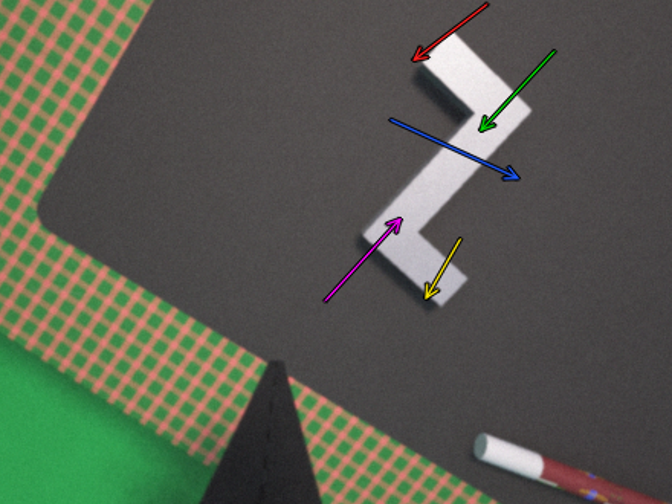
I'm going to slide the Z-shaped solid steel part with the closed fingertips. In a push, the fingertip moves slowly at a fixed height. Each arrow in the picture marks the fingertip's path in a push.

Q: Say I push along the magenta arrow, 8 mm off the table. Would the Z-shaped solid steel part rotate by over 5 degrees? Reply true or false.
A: false
